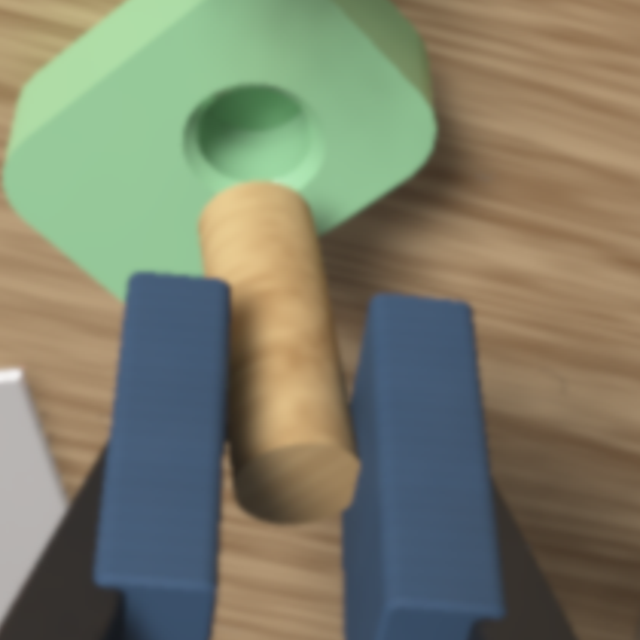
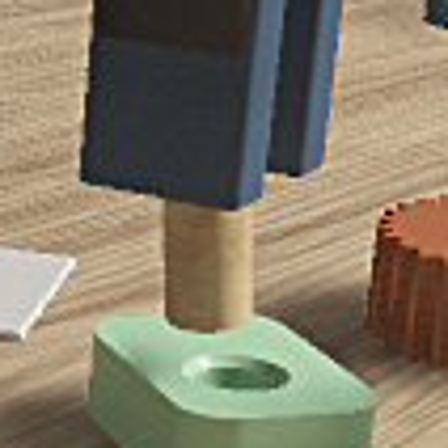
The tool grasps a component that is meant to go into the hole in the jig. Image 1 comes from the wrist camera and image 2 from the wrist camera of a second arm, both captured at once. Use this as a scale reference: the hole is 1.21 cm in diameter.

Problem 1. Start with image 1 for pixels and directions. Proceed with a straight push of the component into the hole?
No. Tilt the component's rear end 8 degrees to the left and 5 degrees nearer to the camera, pivoting on its tip. Move the component 4.7 mm nearer to the camera. Then push it straight in.
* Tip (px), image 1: (255, 224)
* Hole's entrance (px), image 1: (254, 144)
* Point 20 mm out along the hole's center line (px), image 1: (249, 266)
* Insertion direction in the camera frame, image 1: [0.02, -0.69, 0.72]
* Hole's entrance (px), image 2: (236, 372)
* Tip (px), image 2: (208, 315)
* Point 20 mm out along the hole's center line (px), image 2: (252, 232)
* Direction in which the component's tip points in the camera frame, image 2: [0.08, 0.88, 0.47]
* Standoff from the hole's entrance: 7.5 mm
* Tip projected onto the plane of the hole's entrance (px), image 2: (203, 366)
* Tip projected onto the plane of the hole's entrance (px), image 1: (257, 181)

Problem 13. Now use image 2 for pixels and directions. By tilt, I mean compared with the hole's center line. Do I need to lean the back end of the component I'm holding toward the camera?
No.

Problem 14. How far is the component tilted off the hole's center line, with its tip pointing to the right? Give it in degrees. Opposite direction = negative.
7

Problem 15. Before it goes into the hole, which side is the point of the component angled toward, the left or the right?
It's angled toward the right.
